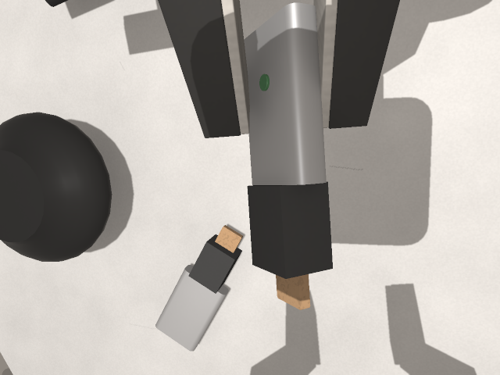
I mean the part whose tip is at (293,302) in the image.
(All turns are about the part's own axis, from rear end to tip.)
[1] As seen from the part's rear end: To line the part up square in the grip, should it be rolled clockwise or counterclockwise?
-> clockwise
